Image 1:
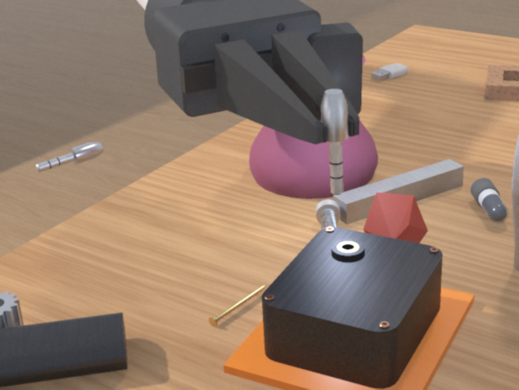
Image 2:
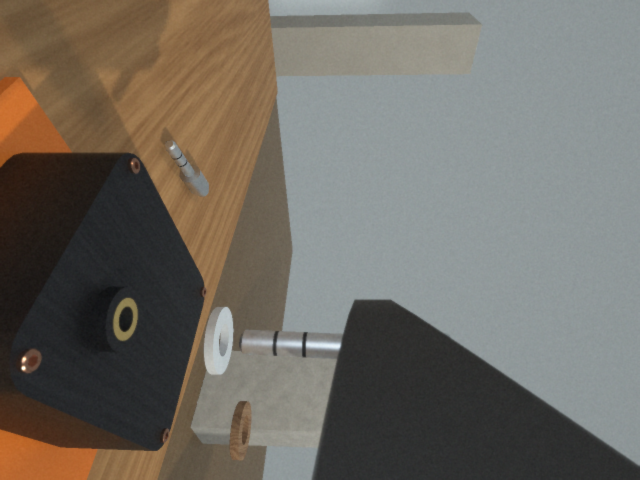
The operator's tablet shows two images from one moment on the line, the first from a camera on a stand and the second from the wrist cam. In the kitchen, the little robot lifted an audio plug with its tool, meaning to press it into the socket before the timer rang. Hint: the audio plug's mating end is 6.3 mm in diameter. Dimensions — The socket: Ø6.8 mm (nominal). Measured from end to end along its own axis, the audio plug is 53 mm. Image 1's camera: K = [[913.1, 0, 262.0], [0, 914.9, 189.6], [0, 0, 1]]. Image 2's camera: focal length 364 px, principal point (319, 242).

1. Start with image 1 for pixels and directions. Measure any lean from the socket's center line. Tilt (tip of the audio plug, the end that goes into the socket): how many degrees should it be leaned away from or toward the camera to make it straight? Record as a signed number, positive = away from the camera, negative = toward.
2°
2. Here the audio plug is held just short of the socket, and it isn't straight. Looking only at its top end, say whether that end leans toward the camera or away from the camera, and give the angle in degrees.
Away from the camera, 2°
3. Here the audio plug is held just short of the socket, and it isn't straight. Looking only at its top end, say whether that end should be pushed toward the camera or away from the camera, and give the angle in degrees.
Toward the camera, 2°
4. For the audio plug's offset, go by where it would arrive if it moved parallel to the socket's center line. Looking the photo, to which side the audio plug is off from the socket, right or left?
Left
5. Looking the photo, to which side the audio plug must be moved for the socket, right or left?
Right
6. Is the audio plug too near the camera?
Yes
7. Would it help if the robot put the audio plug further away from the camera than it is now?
Yes
